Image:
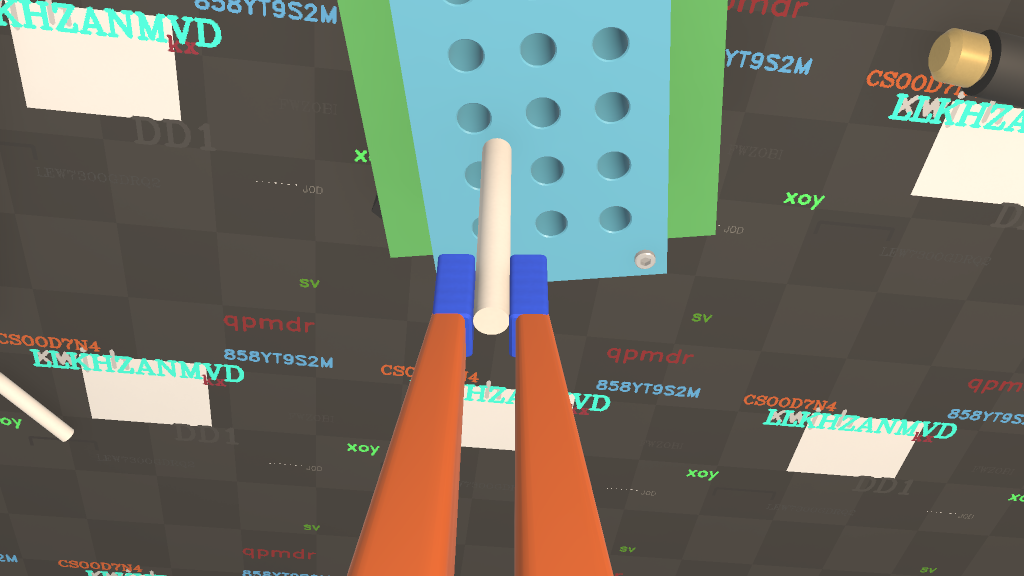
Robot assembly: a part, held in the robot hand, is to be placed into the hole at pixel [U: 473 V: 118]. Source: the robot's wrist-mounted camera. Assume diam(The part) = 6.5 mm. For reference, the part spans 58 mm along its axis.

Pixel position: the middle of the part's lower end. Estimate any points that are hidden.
[496, 150]
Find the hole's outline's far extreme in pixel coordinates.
[473, 133]
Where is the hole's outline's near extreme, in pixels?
[474, 104]
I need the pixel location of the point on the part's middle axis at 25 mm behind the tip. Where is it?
[494, 215]
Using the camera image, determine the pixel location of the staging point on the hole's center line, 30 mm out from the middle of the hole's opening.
[470, 197]
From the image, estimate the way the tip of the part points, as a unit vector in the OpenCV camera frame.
[0.01, -0.63, 0.78]
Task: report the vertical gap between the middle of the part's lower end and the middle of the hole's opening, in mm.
4
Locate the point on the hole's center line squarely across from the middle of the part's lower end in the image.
[473, 127]
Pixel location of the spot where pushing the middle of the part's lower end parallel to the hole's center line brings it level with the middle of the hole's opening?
[497, 141]
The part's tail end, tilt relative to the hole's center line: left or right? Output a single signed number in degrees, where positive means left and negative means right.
1
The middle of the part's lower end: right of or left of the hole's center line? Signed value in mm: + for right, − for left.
5
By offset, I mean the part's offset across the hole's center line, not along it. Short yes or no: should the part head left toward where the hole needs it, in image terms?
Yes
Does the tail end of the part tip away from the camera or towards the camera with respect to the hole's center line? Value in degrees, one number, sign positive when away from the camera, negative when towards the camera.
-1
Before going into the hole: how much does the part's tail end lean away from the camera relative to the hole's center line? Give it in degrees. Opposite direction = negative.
-1
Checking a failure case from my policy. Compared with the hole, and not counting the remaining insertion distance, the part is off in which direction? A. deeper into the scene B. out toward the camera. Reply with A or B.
A
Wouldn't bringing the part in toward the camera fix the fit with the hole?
Yes
